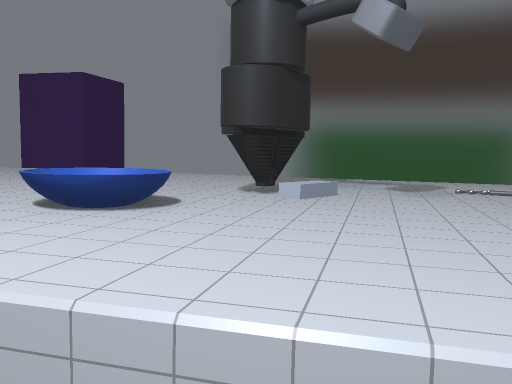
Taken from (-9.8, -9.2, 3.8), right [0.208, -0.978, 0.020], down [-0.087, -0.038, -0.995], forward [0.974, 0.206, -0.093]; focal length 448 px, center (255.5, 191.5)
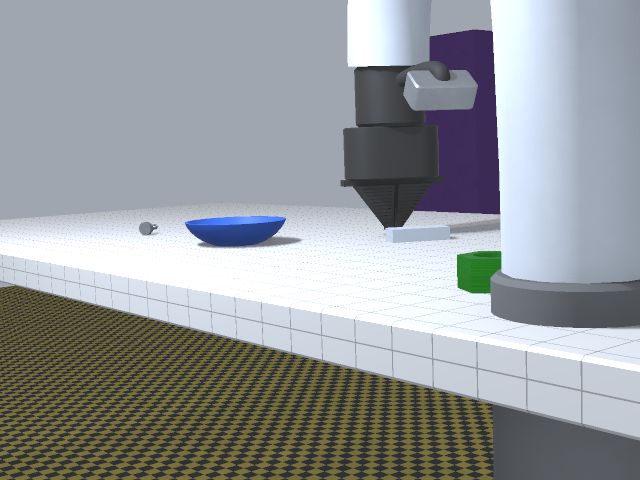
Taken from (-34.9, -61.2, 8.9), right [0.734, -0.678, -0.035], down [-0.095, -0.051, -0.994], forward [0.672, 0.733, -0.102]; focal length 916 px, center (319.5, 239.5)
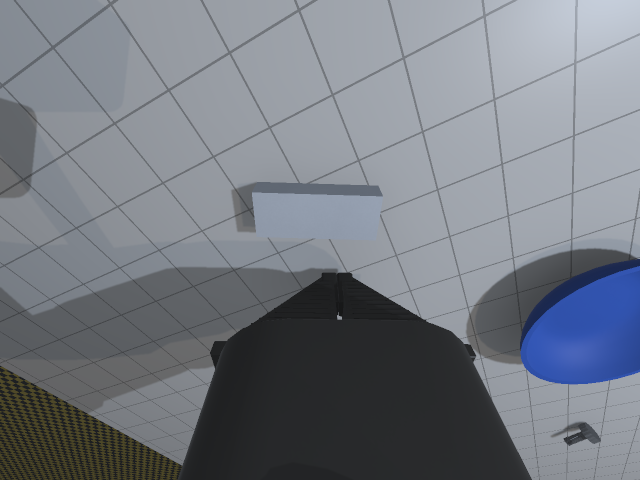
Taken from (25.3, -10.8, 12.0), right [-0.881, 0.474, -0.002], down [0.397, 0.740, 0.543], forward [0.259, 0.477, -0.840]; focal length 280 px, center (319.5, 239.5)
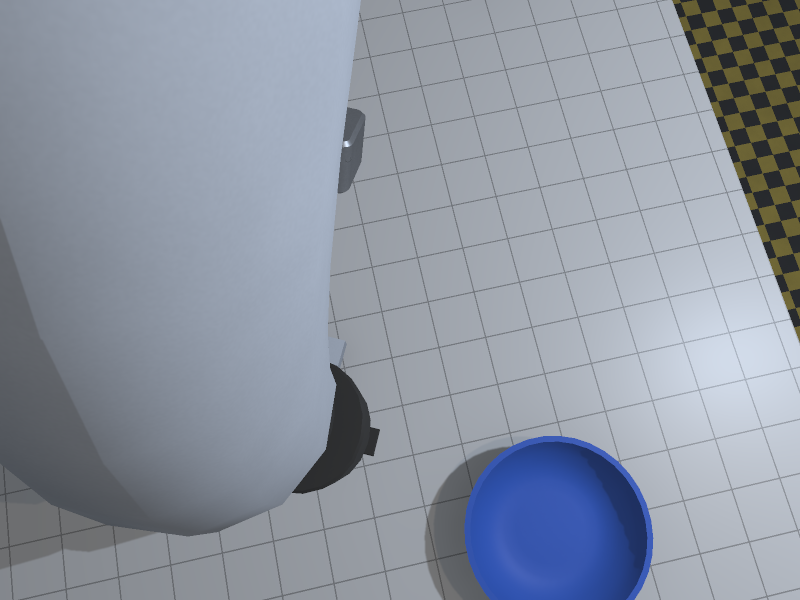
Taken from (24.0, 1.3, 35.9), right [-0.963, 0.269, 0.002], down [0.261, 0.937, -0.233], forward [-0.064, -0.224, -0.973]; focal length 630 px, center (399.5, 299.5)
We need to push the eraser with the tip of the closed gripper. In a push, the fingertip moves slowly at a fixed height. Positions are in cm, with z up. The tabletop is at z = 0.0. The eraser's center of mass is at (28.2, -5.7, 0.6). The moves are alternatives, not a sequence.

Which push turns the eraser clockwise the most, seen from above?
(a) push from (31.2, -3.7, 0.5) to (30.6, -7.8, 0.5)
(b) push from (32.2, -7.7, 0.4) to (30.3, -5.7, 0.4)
(a)

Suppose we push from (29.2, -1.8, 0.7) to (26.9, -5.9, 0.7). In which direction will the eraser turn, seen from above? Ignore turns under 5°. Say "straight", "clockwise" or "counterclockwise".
counterclockwise

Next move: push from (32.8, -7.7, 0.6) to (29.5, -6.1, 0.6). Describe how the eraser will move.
It slides along with almost no turn.

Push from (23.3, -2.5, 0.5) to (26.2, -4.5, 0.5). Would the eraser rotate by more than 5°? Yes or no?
No

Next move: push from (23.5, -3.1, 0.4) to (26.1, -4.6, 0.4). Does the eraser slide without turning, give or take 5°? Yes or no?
Yes

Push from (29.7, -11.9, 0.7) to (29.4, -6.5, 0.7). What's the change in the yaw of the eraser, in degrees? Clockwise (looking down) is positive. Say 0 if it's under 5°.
-25
